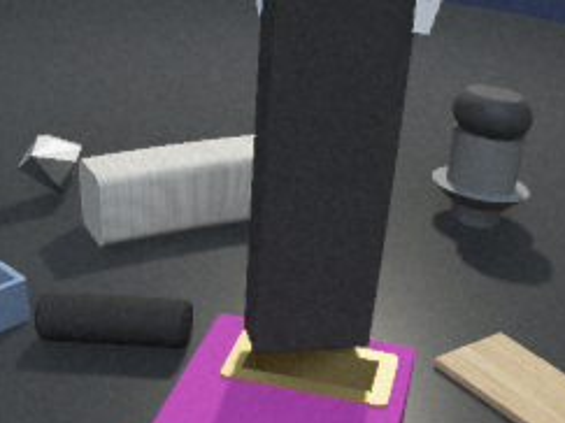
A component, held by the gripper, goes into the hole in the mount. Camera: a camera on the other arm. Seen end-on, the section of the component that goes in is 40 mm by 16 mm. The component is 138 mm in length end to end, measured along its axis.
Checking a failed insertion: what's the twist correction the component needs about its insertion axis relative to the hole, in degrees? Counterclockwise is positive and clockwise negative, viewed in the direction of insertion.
-27°
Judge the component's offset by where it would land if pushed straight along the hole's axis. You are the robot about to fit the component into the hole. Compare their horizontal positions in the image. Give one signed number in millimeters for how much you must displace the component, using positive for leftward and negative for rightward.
-2.8 mm
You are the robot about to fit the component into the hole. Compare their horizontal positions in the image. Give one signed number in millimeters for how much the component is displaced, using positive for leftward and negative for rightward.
+2.8 mm
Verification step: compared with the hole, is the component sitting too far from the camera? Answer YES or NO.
YES
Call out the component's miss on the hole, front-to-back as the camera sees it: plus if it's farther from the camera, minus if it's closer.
+9.5 mm
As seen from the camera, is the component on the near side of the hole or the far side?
far
